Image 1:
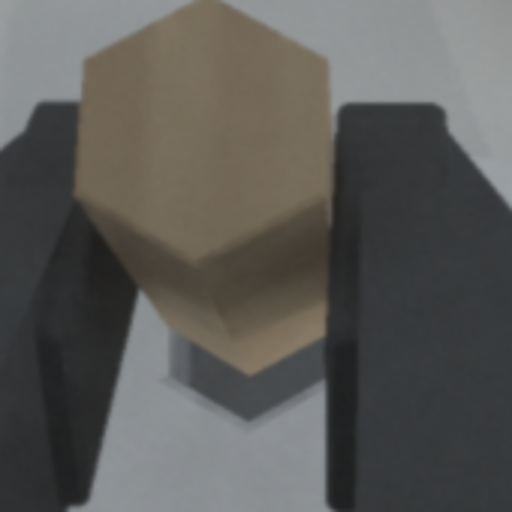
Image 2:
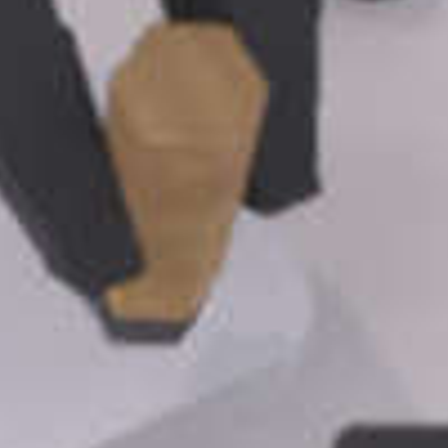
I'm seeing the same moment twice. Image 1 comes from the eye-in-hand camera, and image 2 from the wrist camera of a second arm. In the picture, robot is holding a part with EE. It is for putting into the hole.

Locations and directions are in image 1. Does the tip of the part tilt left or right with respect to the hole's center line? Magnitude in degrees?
0°

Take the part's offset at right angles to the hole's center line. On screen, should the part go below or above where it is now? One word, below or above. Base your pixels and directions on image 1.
below

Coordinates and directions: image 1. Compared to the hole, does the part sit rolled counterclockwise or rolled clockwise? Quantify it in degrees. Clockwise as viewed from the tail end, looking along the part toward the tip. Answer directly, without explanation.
clockwise, 1°
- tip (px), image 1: (253, 279)
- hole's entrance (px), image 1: (248, 327)
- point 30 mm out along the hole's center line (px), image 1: (218, 254)
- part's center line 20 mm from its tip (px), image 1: (233, 221)
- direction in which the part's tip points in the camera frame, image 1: [0.04, 0.26, 0.97]
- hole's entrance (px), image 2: (146, 287)
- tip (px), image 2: (154, 267)
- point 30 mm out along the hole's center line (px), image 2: (167, 171)
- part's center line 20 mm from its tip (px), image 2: (169, 187)
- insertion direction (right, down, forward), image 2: [0.02, 0.33, 0.94]
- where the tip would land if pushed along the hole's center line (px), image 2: (147, 305)
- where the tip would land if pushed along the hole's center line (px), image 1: (261, 303)

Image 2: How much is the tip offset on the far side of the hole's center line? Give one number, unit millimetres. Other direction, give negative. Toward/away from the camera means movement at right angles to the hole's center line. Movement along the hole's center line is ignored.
-3

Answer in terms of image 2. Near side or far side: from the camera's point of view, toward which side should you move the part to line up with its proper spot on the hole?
Far side
